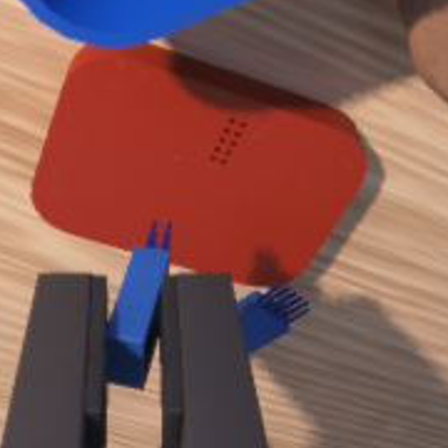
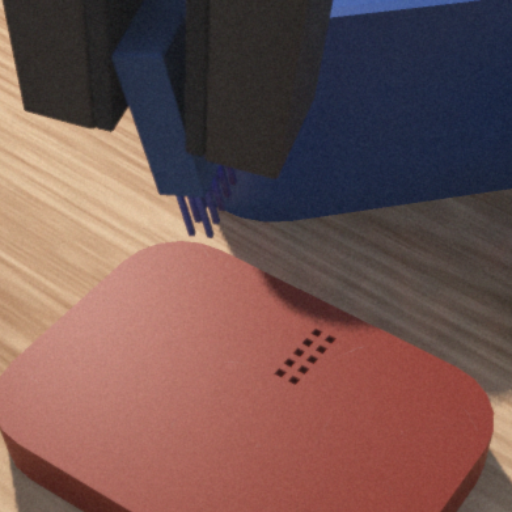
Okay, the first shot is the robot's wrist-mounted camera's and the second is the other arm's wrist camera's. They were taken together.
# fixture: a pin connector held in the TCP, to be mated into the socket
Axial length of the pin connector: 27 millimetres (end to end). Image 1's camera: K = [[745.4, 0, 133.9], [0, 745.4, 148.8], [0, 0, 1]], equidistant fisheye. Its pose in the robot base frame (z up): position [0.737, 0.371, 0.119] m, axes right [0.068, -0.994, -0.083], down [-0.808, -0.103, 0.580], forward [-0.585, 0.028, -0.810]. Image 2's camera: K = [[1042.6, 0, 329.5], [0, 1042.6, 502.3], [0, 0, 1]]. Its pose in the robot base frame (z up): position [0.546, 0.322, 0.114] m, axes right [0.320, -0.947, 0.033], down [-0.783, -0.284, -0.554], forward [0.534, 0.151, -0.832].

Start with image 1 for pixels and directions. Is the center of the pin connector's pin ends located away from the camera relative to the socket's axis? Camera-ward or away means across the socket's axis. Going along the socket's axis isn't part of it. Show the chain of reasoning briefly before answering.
Image 1: leading end at x=162, y=243, socket at x=228, y=142
Image 2: leading end at x=213, y=208, socket at x=305, y=356
Let g be the gap along the axis, d the offset away from image 1's camera, and s the offset to the right in image 1
s ≈ -12.4 mm
In image 1 it looks 17.8 mm out along the axis: 0.57 g + 0.82 d + 0.06 s = 17.8
In image 2 it looks 19.1 mm out along the axis: 0.66 g - 0.73 d - 0.16 s = 19.1
Solving: g = 28.8 mm, d = 2.6 mm
Final answer: Yes
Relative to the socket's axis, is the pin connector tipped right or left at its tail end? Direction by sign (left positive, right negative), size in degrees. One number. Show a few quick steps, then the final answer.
Leading end at x=162, y=243
20 mm back along its center line: x=135, y=328
If it were straight, that would be at x=155, y=326
The difference has a component of 19.7 px left
At about 6.15 px/mm, that's 19.7 / 6.15 = 3.2 mm
Its tail end leans asin(3.2 / 20) = 9° that way, so its leading end points right
Final answer: 9
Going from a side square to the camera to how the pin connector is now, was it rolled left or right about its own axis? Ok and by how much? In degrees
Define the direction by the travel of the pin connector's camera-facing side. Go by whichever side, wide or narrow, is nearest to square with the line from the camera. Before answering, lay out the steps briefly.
Across its leading end, its midline runs from x=153, y=242 to x=171, y=245
Square to the camera, that would run from x=153, y=240 to x=170, y=246
So it's rolled about 11° left
Final answer: 11° left
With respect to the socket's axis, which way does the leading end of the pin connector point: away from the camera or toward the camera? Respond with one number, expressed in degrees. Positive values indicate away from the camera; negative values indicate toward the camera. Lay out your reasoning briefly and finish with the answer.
Leading end at x=162, y=243
20 mm back along its center line: x=135, y=328
If it were straight, that would be at x=155, y=326
The difference has a component of 3.8 px away from the camera
At about 4.0 px/mm, that's 3.8 / 4.0 = 1.0 mm
Its tail end leans asin(1.0 / 20) = 3° that way, so its leading end points toward the camera
Final answer: -3
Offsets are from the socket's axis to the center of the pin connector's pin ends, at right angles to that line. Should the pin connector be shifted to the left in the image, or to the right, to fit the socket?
It should be shifted to the right.
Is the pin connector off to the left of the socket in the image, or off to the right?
It's off to the left.
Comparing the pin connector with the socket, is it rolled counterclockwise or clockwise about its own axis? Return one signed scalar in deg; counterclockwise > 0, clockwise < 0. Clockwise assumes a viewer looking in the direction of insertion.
18
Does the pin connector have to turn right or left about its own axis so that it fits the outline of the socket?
Right
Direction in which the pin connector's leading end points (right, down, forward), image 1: [0.24, -0.61, 0.76]
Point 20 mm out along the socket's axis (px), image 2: x=307, y=259
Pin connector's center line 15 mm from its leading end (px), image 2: x=185, y=112
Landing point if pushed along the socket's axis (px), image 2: x=224, y=353
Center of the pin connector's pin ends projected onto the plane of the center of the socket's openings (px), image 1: x=169, y=151
